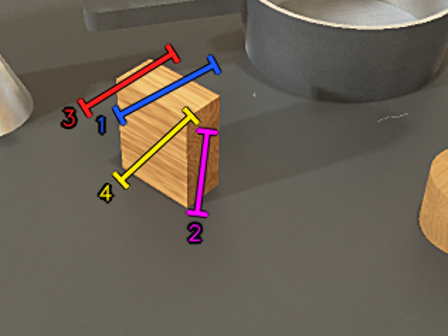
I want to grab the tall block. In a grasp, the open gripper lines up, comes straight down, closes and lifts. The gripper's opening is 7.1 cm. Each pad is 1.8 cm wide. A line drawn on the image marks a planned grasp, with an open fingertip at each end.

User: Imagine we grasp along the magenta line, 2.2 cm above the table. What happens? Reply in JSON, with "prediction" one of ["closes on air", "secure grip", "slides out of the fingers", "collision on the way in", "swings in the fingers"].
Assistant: {"prediction": "slides out of the fingers"}
